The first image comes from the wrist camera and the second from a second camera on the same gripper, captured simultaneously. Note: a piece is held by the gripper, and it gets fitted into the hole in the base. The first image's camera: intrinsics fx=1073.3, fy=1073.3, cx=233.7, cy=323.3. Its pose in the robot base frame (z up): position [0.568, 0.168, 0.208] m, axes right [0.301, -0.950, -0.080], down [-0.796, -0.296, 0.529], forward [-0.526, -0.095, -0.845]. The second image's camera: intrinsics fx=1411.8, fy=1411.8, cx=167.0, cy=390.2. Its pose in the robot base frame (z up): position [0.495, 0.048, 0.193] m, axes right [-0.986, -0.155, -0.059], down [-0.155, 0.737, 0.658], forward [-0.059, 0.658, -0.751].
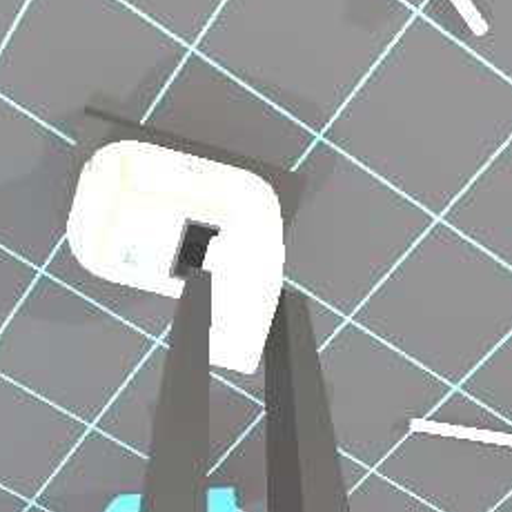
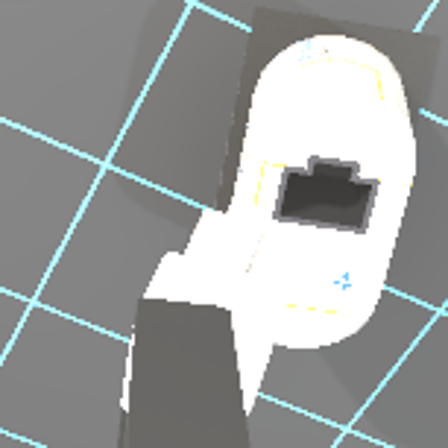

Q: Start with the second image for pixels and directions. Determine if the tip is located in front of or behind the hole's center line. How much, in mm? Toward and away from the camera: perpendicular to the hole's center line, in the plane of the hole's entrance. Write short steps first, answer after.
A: The second image: tip at [244, 239], hole at [325, 200]
The first image: tip at [231, 256], hole at [198, 253]
Let g be the gap along the axis, d the offset away from the second image's camera, and s the offset to the right in the second image
s ≈ -11.3 mm
In the second image it looks 4.0 mm out along the axis: 0.48 g + 0.87 d + 0.05 s = 4.0
In the first image it looks 5.9 mm across the axis (right is positive): -1.0 d + 0.01 s = 5.9
Solving: g = 20.4 mm, d = -6.0 mm
Answer: 6.0 mm in front
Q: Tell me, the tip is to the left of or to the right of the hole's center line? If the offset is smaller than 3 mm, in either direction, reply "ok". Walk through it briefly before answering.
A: Tip at [244, 239], hole at [325, 200]
Gap along the axis ≈ 20.4 mm
Pushed straight in, it lands at [245, 167]
Its miss has a component of 78.8 px to the left
Scale that way ≈ 6.99 px/mm
Offset = 78.8 / 6.99 = 11.3 mm
Answer: left
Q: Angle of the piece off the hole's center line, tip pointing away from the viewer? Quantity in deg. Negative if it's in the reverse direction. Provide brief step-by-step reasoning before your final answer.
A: Tip at [244, 239]
10 mm back along its center line: [228, 280]
If it were straight, that would be at [244, 280]
The difference has a component of 0.0 px toward the viewer
At about 6.8 px/mm, that's 0.0 / 6.8 = 0.0 mm
Its rear end leans asin(0.0 / 10) = 0° that way
Answer: 0
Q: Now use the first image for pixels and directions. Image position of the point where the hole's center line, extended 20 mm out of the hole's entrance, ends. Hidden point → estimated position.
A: [195, 307]
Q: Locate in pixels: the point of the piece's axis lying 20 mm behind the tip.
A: [233, 295]
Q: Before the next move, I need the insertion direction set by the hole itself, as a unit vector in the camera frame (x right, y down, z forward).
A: [0.00, -0.55, 0.83]
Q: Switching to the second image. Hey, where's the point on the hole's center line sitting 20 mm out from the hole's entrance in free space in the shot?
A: [332, 272]
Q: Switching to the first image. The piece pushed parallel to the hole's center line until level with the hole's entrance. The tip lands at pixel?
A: [231, 204]
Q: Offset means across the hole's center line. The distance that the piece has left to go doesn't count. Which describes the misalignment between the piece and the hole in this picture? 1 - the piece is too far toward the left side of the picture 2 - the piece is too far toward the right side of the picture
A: 2
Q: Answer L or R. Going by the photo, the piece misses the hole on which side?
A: R
